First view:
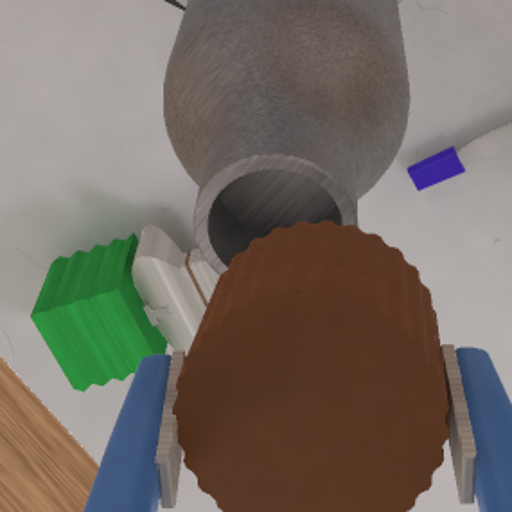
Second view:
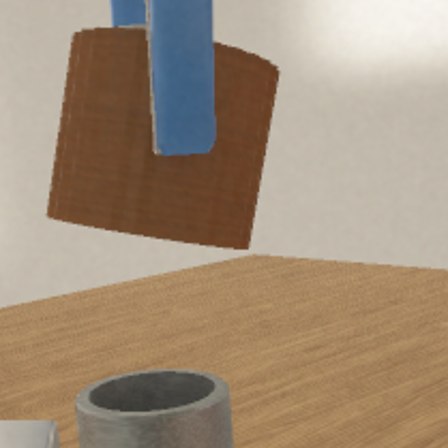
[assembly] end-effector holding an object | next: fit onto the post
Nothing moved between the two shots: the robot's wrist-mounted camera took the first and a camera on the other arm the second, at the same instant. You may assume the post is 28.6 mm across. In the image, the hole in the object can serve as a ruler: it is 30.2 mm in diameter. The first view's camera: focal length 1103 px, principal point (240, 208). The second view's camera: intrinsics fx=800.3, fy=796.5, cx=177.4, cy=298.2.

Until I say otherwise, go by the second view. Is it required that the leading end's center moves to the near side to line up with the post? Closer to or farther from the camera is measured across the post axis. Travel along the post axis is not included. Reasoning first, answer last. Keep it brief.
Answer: The second view: leading end at (148, 232), post at (151, 390)
The first view: leading end at (321, 330), post at (274, 228)
Let g be the gap along the axis, d the offset away from the second view's camera, and s the offset to the right in the second view
s ≈ 1.8 mm
In the second view it looks 26.2 mm out along the axis: 0.95 g + 0.3 d = 26.2
In the first view it looks 8.1 mm across the axis (right is positive): -1.0 d + 0.02 s = 8.1
Solving: g = 30.1 mm, d = -8.1 mm
Answer: No
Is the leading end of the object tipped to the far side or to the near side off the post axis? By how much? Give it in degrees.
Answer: Near side, 4°
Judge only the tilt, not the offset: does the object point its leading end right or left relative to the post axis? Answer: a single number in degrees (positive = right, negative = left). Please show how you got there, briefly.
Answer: Leading end at (148, 232)
10 mm back along its center line: (157, 173)
If it were straight, that would be at (142, 172)
The difference has a component of 14.7 px right
At about 6.05 px/mm, that's 14.7 / 6.05 = 2.4 mm
Its tail end leans asin(2.4 / 10) = 14° that way, so its leading end points left
Answer: -14
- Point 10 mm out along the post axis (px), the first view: (272, 260)
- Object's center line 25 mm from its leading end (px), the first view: (311, 406)
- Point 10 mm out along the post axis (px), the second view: (147, 337)
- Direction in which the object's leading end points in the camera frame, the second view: [-0.16, 0.98, 0.11]
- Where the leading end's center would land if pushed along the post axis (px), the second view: (163, 403)
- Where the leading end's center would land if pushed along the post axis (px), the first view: (322, 224)
